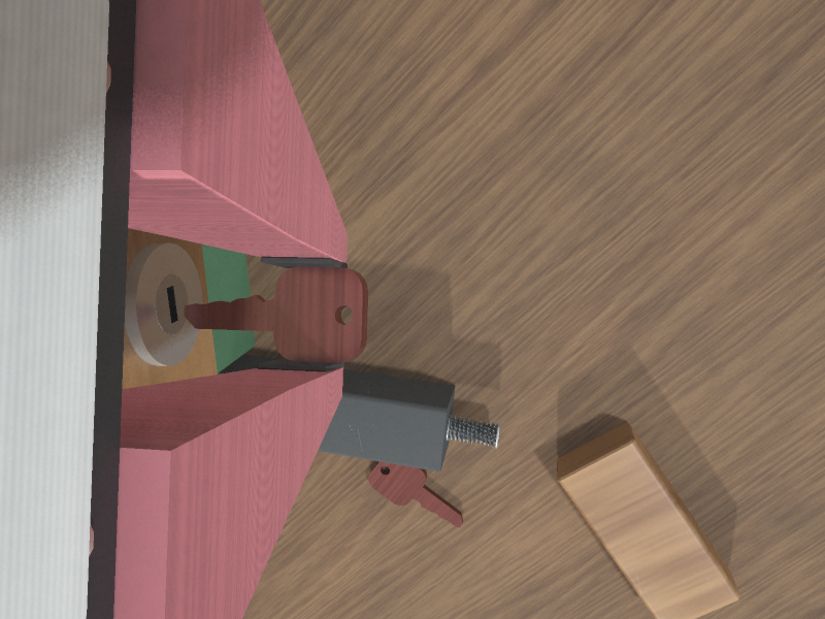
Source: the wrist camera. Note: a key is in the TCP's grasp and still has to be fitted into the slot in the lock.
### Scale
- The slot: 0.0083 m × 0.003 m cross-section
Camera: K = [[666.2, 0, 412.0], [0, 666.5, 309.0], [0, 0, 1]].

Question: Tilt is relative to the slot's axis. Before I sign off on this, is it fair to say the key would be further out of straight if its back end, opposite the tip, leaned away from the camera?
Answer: No
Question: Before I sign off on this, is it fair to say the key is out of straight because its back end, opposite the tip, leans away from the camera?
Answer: No
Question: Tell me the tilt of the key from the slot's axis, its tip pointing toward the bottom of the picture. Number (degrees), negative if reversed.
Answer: -1
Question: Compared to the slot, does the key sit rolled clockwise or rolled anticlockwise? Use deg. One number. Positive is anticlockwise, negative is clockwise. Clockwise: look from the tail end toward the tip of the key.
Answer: -16
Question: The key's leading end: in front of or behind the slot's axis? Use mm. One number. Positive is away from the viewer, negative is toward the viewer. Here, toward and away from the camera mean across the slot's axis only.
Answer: -1.5
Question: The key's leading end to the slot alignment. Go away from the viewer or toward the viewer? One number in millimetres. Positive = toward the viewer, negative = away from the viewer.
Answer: -1.5
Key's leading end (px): (187, 311)
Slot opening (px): (172, 304)
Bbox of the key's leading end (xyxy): [184, 305, 190, 316]
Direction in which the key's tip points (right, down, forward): [-0.96, -0.02, 0.27]
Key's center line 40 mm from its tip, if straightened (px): (358, 311)
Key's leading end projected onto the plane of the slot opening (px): (168, 310)
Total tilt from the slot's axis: 5 degrees
